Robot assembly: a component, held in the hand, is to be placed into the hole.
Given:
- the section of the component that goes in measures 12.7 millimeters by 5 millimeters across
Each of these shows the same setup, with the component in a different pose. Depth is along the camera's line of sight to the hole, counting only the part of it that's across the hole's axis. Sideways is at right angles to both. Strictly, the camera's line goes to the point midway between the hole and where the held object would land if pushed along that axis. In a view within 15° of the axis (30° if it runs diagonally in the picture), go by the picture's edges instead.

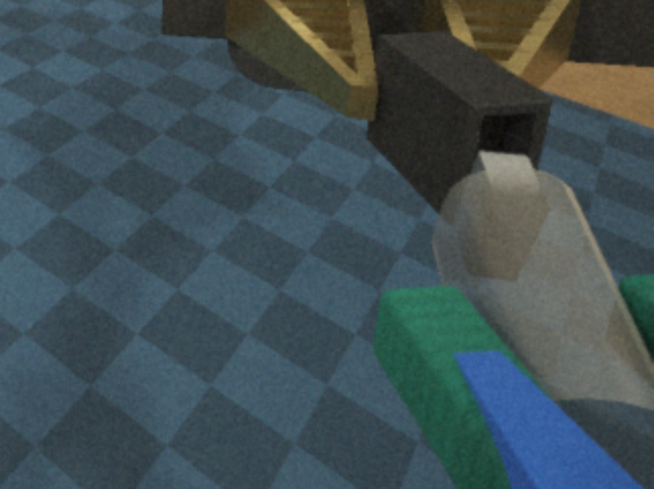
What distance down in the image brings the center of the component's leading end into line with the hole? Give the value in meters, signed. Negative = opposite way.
-0.003

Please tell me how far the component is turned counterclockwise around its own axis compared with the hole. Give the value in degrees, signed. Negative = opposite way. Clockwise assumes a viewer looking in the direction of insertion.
0.0

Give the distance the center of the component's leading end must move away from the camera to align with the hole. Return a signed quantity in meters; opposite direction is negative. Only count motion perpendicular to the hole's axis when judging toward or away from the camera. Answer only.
0.003

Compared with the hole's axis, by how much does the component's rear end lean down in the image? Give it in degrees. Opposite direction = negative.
21.7

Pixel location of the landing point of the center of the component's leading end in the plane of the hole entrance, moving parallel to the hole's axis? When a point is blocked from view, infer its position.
[465, 168]

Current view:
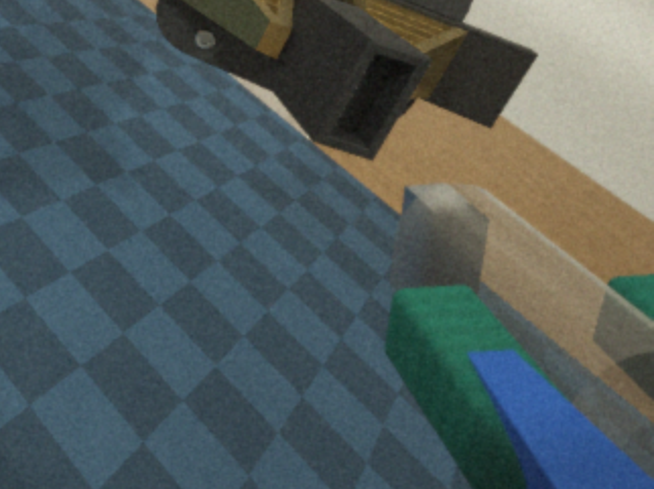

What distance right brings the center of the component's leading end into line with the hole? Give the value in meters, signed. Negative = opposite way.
0.007

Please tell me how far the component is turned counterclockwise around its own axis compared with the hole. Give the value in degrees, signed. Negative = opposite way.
22.9

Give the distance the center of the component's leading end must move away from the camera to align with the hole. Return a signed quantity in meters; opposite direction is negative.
-0.003

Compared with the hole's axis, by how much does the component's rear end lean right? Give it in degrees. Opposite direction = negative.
3.0

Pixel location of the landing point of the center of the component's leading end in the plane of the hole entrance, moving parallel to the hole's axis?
[346, 145]

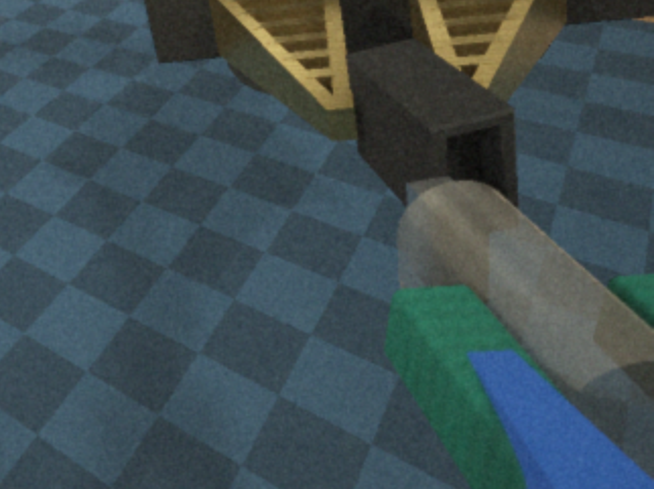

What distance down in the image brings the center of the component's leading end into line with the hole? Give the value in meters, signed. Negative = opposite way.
-0.008

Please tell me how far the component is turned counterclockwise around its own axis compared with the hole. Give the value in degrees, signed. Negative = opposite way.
-3.6

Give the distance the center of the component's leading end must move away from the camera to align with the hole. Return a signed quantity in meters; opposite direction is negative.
0.002

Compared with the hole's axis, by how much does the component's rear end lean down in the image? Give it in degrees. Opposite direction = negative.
0.0

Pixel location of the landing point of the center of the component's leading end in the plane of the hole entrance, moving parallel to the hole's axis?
[416, 208]
